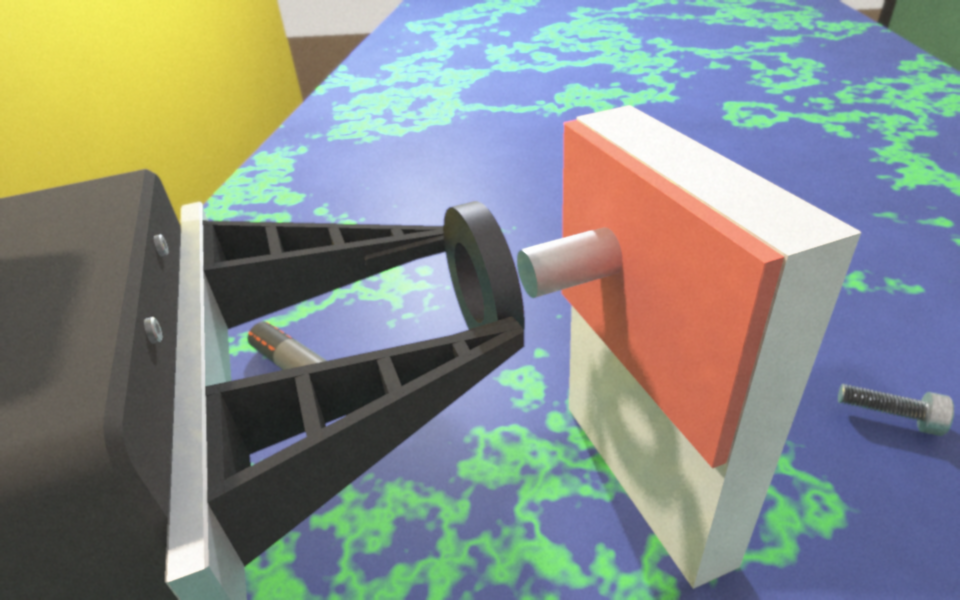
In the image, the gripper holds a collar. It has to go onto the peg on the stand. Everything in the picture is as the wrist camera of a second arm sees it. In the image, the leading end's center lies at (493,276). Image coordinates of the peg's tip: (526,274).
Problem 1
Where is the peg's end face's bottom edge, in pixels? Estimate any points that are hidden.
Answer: (533,298)
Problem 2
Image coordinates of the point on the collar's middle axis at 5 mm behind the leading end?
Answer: (475,281)
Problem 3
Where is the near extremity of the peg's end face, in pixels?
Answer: (535,272)
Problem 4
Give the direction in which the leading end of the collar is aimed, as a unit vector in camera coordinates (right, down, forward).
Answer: [0.93, -0.27, 0.25]
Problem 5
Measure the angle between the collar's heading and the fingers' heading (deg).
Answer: 0
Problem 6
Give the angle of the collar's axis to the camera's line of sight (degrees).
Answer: 74
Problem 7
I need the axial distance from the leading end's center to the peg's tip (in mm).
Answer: 9.5
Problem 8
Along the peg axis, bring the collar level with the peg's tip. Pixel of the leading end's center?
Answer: (526,266)
